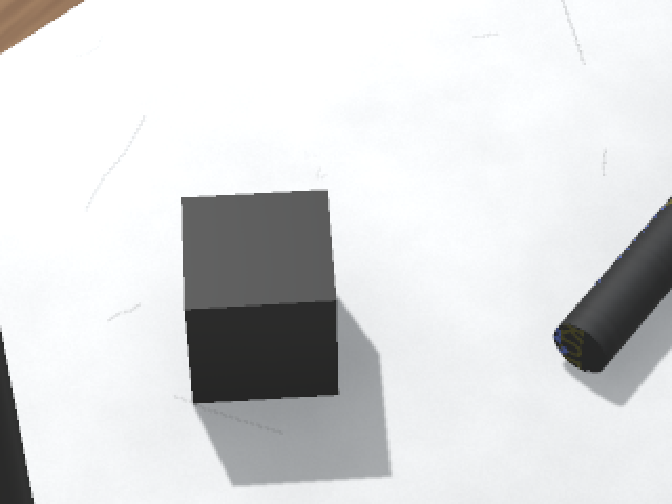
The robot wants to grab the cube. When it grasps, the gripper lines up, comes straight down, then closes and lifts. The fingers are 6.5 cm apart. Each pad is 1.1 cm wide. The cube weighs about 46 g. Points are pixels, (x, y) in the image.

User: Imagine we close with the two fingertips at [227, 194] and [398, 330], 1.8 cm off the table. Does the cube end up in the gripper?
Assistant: No.
